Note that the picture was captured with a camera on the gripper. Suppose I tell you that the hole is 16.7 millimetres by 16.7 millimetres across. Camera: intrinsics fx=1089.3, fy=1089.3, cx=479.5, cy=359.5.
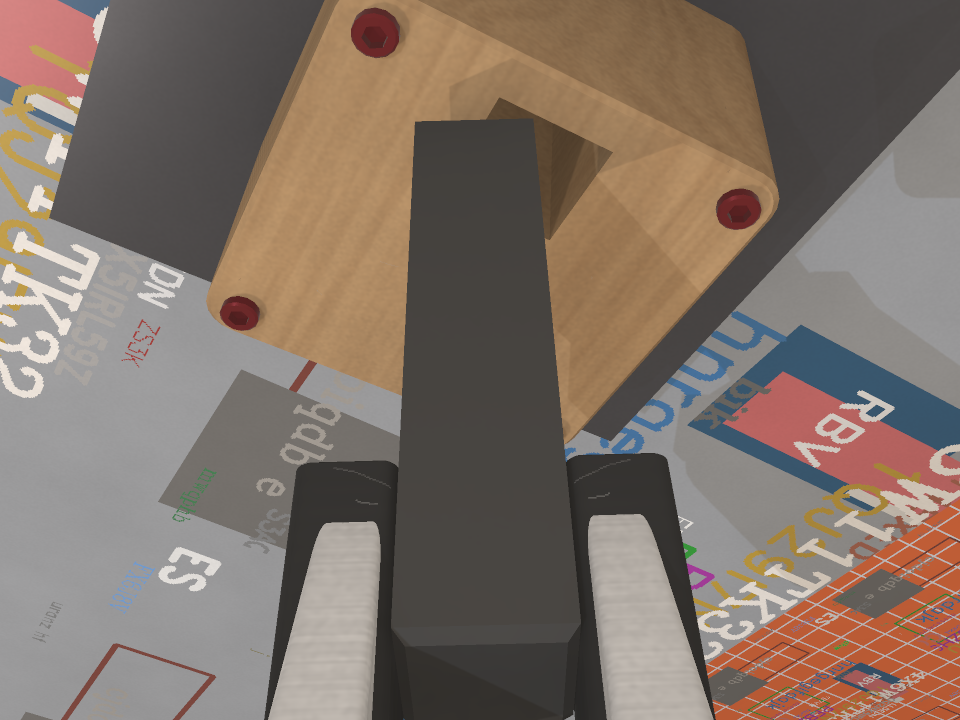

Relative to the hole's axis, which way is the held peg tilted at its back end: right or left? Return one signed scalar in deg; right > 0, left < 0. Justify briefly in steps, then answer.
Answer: Leading end at (475, 164)
50 mm back along its center line: (482, 463)
If it were straight, that would be at (441, 462)
The difference has a component of 40.8 px right
At about 10.38 px/mm, that's 40.8 / 10.38 = 3.9 mm
Its back end leans asin(3.9 / 50) = 4° that way, so its leading end points left
Answer: 4

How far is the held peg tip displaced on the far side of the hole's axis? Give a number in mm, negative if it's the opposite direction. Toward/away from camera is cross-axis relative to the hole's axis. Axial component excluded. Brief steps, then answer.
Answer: Leading end at (475, 164), hole at (525, 172)
Gap along the axis ≈ 3.0 mm
Pushed straight in, it lands at (476, 151)
Its miss has a component of 17.0 px closer to the camera
Scale that way ≈ 6.36 px/mm
Offset = 17.0 / 6.36 = 2.7 mm
Answer: -2.7

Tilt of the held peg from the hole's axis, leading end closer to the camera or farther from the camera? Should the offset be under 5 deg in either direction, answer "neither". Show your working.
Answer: If it were straight, the held peg would be seen about 35° from end-on
It's seen about 34° from end-on
Its back end leans 35 - 34 = 1° closer to the camera, so its leading end points farther from the camera
Answer: neither

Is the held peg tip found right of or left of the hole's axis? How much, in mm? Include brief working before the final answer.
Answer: Leading end at (475, 164), hole at (525, 172)
Gap along the axis ≈ 3.0 mm
Pushed straight in, it lands at (476, 151)
Its miss has a component of 50.6 px left
Scale that way ≈ 7.59 px/mm
Offset = 50.6 / 7.59 = 6.7 mm
Answer: Left, 6.7 mm

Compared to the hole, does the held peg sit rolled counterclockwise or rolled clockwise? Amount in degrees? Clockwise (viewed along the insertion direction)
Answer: Counterclockwise, 28 deg

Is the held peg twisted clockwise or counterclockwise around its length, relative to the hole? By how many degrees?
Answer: Counterclockwise, 28 deg

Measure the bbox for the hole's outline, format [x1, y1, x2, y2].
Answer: [442, 97, 613, 240]

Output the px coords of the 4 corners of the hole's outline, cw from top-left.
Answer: (499, 97), (613, 152), (549, 240), (442, 192)

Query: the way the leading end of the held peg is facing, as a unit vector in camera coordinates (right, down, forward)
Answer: [-0.02, -0.70, 0.71]
